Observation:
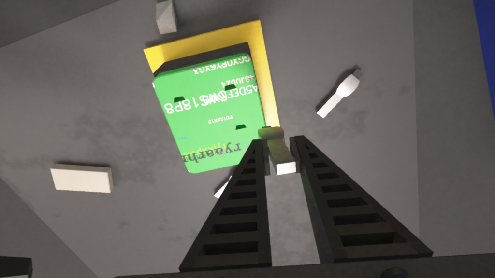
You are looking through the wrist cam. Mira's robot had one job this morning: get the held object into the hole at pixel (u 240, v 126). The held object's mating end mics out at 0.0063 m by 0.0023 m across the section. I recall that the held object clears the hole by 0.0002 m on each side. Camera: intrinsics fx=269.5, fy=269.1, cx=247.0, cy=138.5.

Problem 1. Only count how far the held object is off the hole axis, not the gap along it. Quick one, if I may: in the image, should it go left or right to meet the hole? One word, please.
left
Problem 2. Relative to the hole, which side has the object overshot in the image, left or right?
Right
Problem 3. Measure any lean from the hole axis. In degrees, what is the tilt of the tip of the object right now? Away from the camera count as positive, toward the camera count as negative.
+5.0°
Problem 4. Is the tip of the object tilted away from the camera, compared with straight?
Yes
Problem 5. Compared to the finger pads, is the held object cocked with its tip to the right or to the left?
Left
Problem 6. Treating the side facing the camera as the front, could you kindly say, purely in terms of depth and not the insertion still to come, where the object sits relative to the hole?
In front of it
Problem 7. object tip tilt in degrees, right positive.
-4.3
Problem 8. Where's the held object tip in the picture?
(266, 128)
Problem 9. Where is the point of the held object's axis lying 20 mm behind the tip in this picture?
(274, 144)
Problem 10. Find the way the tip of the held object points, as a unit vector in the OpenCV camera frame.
[-0.11, -0.39, 0.92]
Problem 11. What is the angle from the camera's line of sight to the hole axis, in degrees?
26.0
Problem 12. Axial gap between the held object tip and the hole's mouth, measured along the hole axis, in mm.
24 mm
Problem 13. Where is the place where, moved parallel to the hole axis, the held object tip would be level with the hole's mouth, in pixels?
(261, 110)
